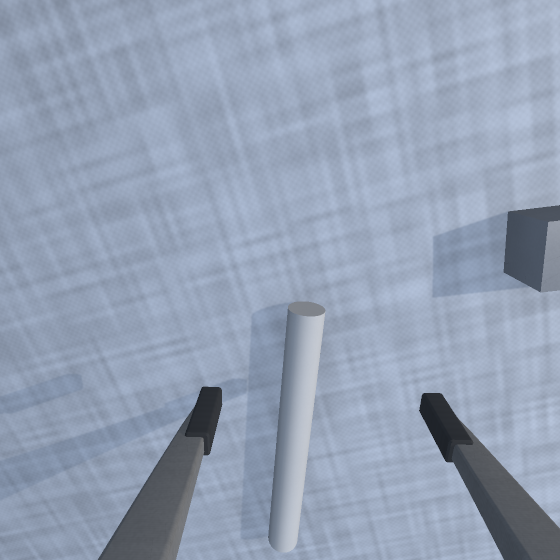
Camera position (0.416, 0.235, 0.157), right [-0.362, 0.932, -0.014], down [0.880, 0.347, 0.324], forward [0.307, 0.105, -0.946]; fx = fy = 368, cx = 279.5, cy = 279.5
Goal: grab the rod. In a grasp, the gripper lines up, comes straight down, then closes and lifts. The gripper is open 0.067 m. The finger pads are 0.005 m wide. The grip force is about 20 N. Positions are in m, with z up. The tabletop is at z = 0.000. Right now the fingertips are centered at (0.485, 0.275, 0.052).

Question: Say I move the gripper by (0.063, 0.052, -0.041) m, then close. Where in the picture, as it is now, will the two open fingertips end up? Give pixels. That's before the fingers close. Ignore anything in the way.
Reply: (292, 474) and (423, 478)

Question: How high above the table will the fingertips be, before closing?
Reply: 0.011 m

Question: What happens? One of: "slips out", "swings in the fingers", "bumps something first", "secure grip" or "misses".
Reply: bumps something first
